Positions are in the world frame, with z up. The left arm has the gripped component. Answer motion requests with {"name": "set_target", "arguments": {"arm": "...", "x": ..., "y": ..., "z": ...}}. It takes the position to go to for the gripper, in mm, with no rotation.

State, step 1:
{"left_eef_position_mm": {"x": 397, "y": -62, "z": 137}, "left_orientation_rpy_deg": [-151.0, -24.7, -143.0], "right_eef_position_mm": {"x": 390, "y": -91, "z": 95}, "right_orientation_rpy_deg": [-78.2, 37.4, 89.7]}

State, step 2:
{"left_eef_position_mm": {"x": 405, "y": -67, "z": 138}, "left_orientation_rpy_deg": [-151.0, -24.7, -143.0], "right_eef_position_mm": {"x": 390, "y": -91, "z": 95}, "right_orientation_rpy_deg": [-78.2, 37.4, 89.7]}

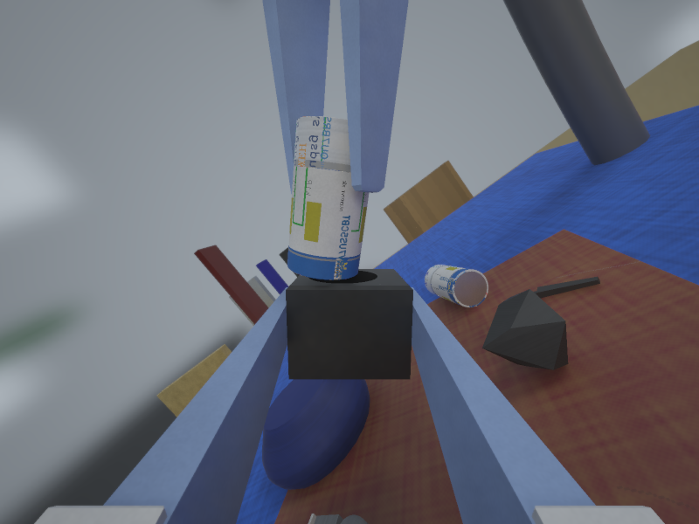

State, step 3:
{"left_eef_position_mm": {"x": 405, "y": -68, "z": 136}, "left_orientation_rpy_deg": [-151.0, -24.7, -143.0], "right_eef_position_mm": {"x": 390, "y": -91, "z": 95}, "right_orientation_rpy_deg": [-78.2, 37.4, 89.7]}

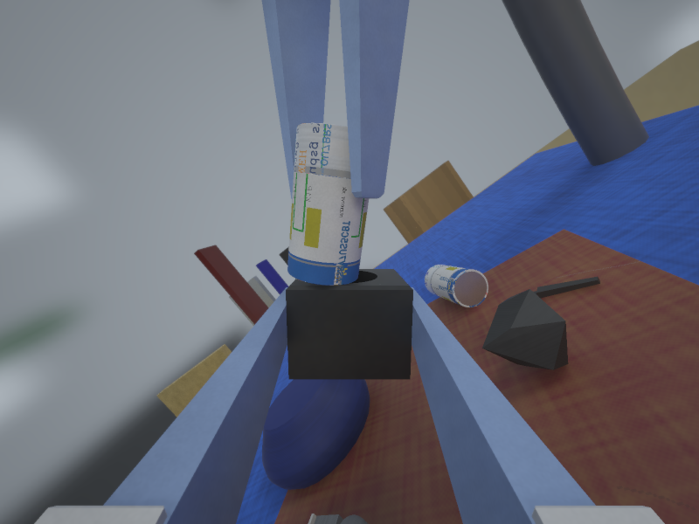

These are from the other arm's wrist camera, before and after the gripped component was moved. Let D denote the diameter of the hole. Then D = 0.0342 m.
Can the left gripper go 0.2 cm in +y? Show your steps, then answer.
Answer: Now at {"x": 405, "y": -68, "z": 136}
Move by {"x": 0, "y": 2, "z": 0}
x: 405 + 0 = 405
y: -68 + 2 = -66
z: 136 + 0 = 136
Final answer: {"name": "set_target", "arguments": {"arm": "left", "x": 405, "y": -66, "z": 136}}
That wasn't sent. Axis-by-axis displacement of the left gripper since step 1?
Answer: {"x": 8, "y": -6, "z": -1}
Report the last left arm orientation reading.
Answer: [-151.0, -24.7, -143.0]
